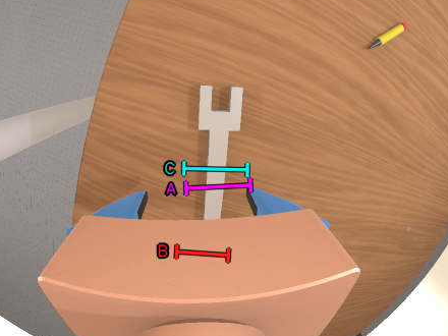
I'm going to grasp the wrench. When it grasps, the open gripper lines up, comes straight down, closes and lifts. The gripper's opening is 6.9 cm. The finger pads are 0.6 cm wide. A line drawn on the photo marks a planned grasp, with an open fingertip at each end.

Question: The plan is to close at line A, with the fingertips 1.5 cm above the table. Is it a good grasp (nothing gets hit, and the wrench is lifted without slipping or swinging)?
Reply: No
